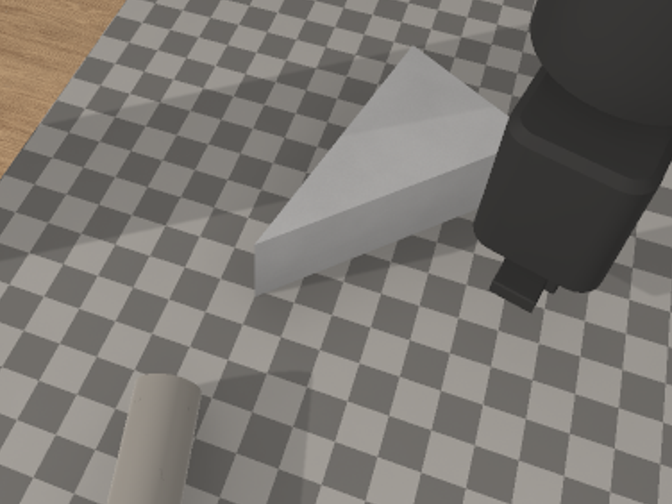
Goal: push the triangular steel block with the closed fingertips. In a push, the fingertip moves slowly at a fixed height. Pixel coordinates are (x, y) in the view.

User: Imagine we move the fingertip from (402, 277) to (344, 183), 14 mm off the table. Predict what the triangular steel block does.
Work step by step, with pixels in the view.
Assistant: In the view, it goes mostly up.
The center of mass is at (400, 165). Projected to the push's height, it's at (399, 172).
The push's line passes left of the center of mass.
Pushing up, left of the center of mass, turns it clockwise.
Answer: It slides, and turns clockwise by about 40° (seen from above).
